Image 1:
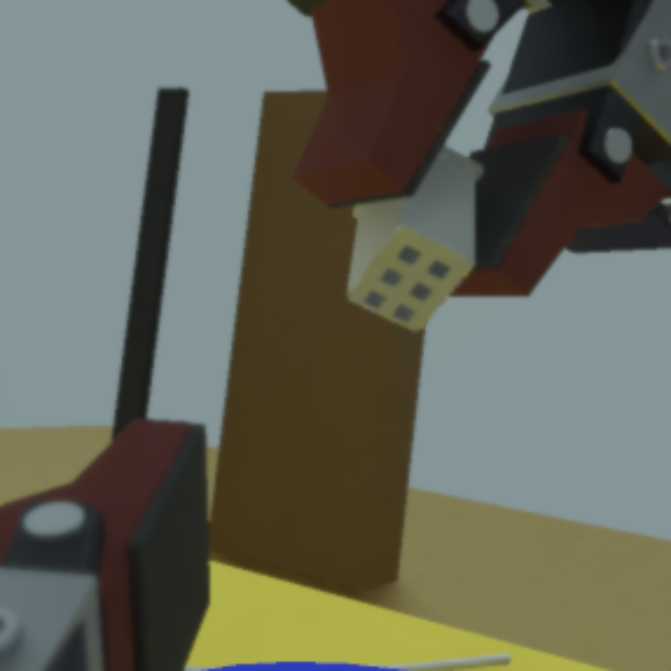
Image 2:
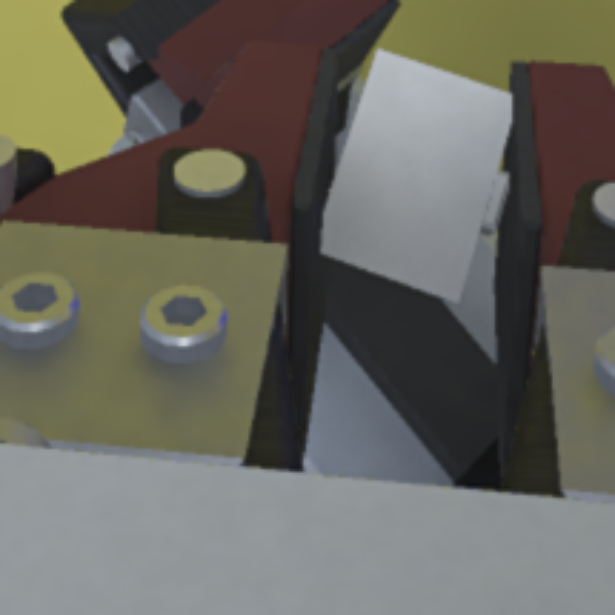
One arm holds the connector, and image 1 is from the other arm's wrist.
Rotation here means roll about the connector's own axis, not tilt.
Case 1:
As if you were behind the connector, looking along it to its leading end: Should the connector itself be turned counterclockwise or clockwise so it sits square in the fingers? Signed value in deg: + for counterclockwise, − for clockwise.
15
